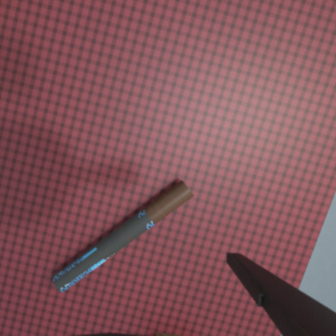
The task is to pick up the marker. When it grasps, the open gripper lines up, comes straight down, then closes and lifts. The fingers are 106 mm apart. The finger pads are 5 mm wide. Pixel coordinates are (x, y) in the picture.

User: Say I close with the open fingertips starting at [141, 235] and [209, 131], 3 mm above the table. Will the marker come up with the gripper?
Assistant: No
